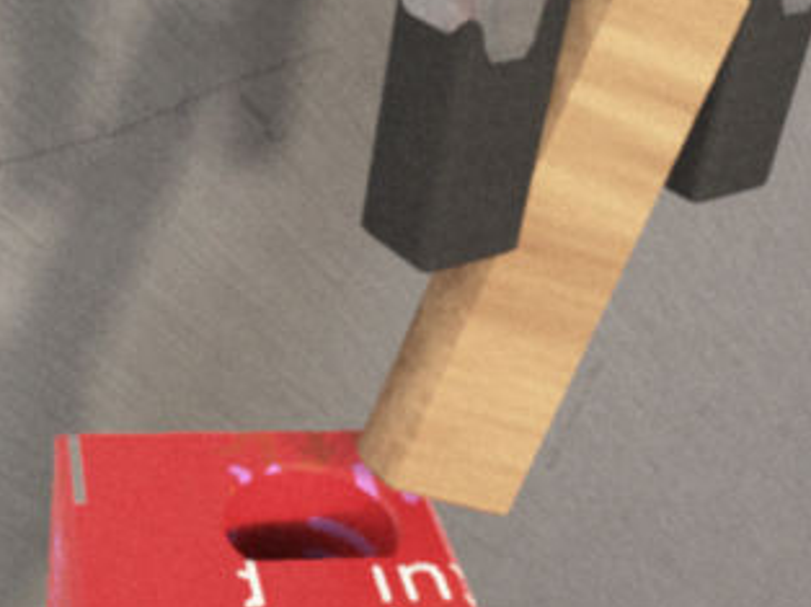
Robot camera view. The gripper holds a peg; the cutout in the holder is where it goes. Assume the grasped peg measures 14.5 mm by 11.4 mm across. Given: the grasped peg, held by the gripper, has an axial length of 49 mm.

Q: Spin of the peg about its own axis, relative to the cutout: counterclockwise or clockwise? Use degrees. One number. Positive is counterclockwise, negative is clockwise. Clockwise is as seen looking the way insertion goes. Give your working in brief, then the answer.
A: Across its leading end, its midline runs from [365, 466] to [491, 497]
Matched to the cutout, that would run from [363, 463] to [493, 500]
So it's rolled about 4° counterclockwise
So: +4
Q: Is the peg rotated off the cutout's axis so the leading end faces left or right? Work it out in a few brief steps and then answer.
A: Leading end at [429, 482]
30 mm back along its center line: [570, 174]
If it were straight, that would be at [491, 181]
The difference has a component of 83.6 px right
At about 12.38 px/mm, that's 83.6 / 12.38 = 6.8 mm
Its tail end leans asin(6.8 / 30) = 13° that way, so its leading end points left
So: left
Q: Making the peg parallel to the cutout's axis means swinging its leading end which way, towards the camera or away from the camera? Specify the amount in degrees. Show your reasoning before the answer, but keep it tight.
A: If it were straight, the peg would be seen about 53° from end-on
It's seen about 71° from end-on
Its tail end leans 71 - 53 = 18° away from the camera, so its leading end points towards the camera
So: away, 18°
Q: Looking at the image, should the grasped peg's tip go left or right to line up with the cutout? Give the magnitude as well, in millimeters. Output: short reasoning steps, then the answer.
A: Leading end at [429, 482], cutout at [309, 520]
Gap along the axis ≈ 3.5 mm
Pushed straight in, it lands at [423, 513]
Its miss has a component of 110.4 px right
Scale that way ≈ 11.29 px/mm
Offset = 110.4 / 11.29 = 9.8 mm
So: left, 9.8 mm
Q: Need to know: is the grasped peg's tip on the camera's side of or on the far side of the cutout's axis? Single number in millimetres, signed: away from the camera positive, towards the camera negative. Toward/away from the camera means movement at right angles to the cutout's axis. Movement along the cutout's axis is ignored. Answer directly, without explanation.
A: +4.2
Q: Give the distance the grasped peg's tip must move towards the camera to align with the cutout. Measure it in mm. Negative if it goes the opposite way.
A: +4.2
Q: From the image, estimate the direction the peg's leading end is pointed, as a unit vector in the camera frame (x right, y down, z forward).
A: [-0.37, 0.90, 0.21]
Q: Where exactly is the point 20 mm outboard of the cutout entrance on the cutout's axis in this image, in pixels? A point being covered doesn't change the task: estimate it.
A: [340, 329]
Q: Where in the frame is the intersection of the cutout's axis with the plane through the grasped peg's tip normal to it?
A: [315, 488]
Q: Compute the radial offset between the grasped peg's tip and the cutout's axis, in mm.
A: 10.6 mm
